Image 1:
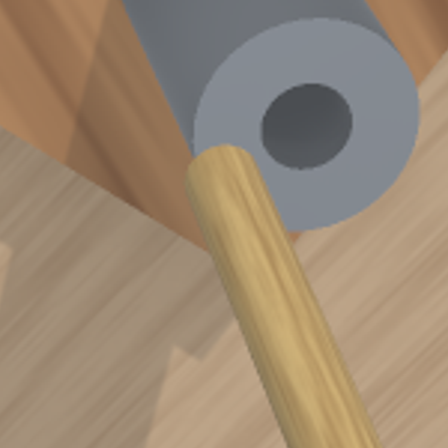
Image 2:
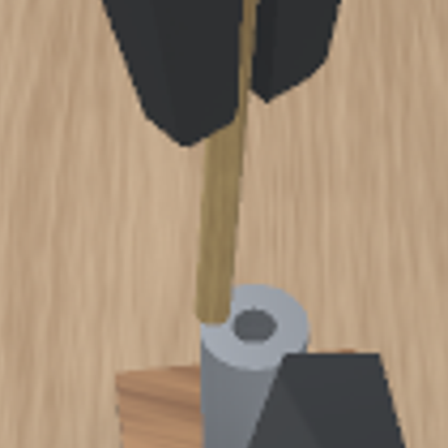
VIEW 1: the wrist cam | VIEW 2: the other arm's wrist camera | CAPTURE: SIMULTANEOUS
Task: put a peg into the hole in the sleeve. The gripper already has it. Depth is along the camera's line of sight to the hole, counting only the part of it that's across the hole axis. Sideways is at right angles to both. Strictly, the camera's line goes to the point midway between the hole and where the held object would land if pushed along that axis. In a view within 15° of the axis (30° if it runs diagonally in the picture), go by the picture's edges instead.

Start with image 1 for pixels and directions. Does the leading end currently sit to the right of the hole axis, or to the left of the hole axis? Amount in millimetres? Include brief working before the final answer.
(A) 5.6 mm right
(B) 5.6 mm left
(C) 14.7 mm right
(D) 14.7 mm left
Leading end at (221, 179), hole at (306, 126)
Gap along the axis ≈ 7.7 mm
Pushed straight in, it lands at (196, 126)
Its miss has a component of 97.7 px to the left
Scale that way ≈ 17.59 px/mm
Offset = 97.7 / 17.59 = 5.6 mm
Answer: B
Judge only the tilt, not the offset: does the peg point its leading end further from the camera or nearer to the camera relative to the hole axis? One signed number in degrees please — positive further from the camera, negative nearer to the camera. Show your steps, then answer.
If it were straight, the peg would be seen about 26° from end-on
It's seen about 30° from end-on
Its tail end leans 30 - 26 = 4° further from the camera, so its leading end points nearer to the camera
Answer: -4
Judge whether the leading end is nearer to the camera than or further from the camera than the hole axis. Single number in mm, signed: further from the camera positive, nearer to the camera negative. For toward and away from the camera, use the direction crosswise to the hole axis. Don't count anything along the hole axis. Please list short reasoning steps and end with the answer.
Image 1: leading end at (221, 179), hole at (306, 126)
Image 2: leading end at (212, 311), hole at (254, 326)
Let g be the gap along the axis, d the offset away from image 1's camera, and s the offset to the right in image 1
s ≈ -5.6 mm
In image 1 it looks 0.2 mm out along the axis: 0.43 g + 0.9 d + 0.03 s = 0.2
In image 2 it looks 1.6 mm out along the axis: 0.63 g - 0.25 d + 0.73 s = 1.6
Solving: g = 7.7 mm, d = -3.3 mm
Answer: -3.3
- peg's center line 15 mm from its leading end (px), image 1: (276, 310)
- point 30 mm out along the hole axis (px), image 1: (431, 354)
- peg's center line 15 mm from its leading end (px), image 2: (218, 228)
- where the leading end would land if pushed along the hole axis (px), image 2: (213, 352)
